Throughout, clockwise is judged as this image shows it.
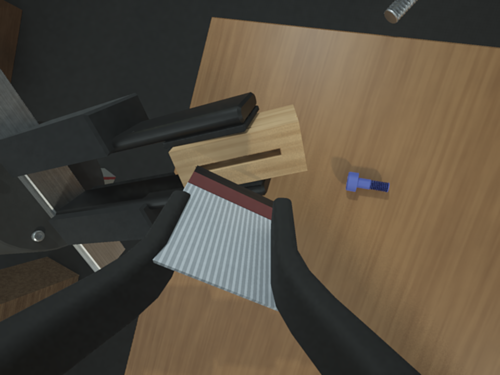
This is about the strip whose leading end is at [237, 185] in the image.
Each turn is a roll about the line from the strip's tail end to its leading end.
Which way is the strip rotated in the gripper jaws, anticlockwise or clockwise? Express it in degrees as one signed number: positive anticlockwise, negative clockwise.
-25

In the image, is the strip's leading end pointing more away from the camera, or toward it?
Away

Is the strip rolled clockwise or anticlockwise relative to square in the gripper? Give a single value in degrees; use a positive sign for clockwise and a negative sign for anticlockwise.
+25
